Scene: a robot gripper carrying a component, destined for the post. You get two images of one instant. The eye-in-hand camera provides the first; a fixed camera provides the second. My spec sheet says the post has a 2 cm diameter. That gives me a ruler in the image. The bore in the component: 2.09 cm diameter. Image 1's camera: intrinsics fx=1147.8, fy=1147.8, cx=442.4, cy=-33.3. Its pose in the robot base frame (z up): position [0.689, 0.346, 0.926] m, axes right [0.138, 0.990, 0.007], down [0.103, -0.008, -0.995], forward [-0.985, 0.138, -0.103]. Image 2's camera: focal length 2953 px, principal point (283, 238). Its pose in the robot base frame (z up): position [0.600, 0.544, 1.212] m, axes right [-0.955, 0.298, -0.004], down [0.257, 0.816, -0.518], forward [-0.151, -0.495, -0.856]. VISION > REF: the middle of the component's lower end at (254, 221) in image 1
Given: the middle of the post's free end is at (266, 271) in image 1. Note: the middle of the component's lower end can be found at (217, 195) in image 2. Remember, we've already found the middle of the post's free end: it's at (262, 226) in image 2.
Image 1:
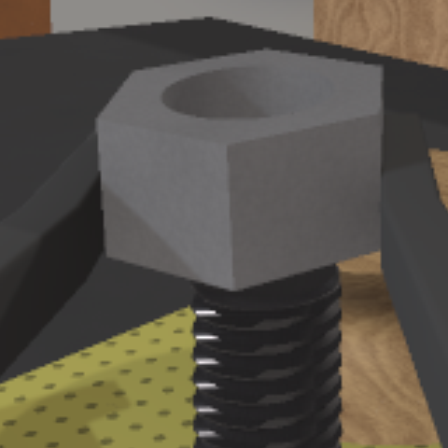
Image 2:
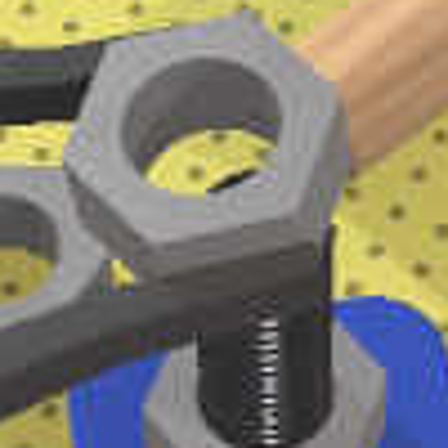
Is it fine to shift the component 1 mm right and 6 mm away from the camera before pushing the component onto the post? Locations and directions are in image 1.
No. Tilt the component's top 6 degrees away from the camera, pivoting on its lower end. Then make that move, and guide it straight on.

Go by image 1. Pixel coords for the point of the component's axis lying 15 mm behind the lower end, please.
(249, 106)

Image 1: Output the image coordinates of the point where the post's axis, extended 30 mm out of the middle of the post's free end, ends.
(264, 43)

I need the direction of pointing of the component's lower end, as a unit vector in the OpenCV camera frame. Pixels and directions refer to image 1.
[0.01, 0.98, 0.21]

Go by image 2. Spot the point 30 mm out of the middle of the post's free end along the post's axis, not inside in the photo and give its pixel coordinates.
(259, 102)

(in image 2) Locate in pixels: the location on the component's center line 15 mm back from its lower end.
(202, 133)

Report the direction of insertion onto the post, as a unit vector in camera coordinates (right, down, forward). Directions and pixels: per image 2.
[0.00, 0.52, 0.86]

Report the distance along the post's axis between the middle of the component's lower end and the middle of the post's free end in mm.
9 mm

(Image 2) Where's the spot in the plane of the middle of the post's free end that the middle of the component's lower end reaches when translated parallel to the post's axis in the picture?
(219, 228)

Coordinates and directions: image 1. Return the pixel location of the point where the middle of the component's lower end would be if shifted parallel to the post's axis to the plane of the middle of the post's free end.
(255, 288)
